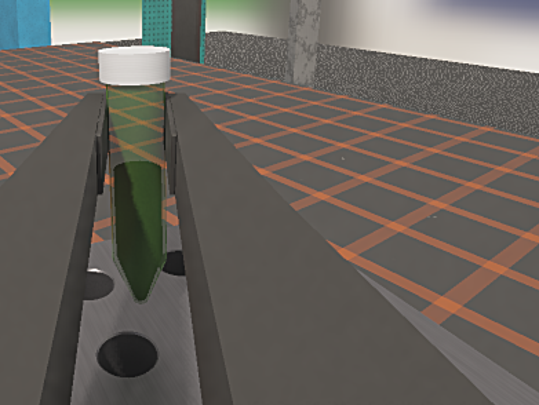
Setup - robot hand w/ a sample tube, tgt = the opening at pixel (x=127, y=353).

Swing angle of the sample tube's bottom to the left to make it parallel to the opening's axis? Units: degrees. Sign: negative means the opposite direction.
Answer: 1.5
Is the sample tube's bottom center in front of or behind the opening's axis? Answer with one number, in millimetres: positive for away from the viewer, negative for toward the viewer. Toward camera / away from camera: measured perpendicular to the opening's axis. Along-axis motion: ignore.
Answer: 11.4
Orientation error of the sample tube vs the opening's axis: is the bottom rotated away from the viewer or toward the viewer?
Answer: Toward
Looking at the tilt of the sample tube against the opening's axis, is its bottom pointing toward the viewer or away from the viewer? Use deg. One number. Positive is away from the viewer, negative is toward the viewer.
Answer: -2.7
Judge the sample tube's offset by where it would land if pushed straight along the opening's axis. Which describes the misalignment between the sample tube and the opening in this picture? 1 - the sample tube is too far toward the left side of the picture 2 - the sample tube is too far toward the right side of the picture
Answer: 2
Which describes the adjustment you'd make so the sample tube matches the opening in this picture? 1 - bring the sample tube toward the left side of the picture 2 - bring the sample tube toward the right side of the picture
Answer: 1
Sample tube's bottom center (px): [140, 300]
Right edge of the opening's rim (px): [157, 352]
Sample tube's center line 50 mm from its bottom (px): [136, 121]
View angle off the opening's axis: 48.7°
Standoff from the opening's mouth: 7.1 mm
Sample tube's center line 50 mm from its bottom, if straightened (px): [141, 123]
